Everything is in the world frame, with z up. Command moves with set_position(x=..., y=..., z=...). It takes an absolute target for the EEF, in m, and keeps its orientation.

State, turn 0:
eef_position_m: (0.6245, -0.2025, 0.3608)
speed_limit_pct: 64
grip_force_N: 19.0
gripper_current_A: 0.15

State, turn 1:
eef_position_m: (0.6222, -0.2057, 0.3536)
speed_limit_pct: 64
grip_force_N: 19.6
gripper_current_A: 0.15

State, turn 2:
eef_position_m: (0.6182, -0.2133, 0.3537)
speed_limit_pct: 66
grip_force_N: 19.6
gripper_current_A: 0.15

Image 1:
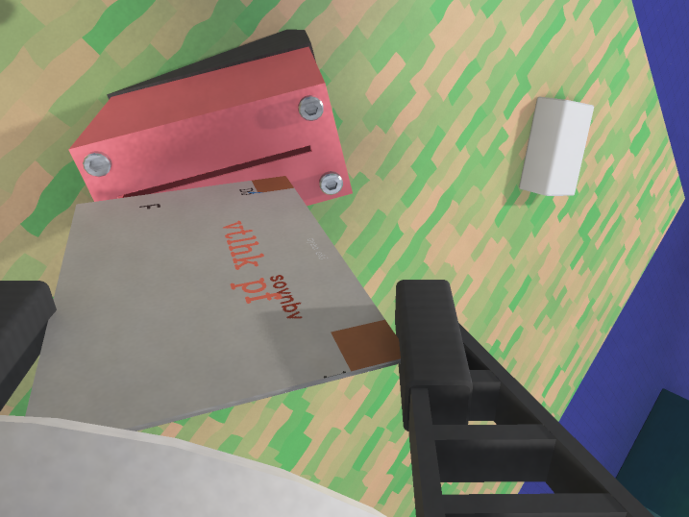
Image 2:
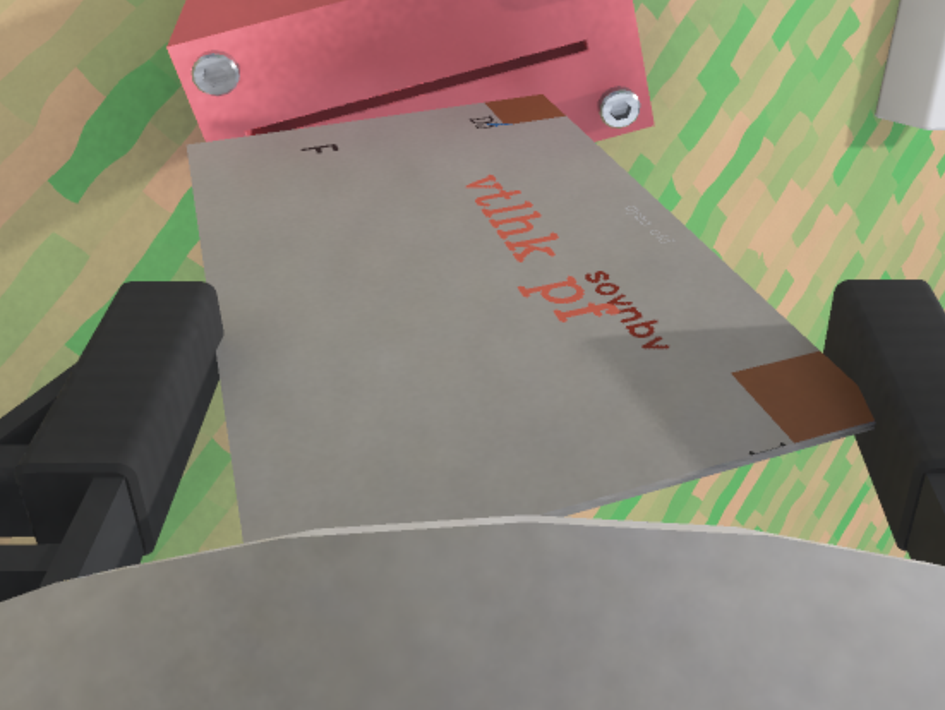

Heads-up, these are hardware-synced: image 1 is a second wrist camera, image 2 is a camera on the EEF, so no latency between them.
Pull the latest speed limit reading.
66%
